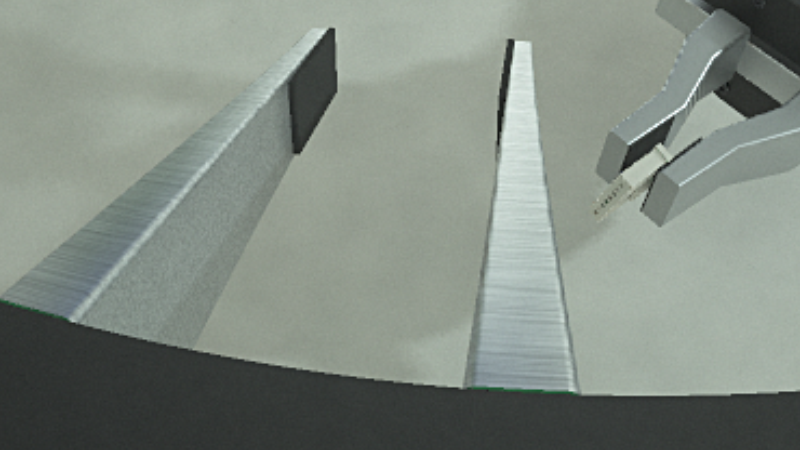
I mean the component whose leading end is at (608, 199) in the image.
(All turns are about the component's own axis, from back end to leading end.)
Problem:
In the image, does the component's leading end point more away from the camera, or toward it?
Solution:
Toward
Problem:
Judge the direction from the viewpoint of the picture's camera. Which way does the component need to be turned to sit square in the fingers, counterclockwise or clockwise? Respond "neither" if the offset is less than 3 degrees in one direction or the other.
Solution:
Counterclockwise
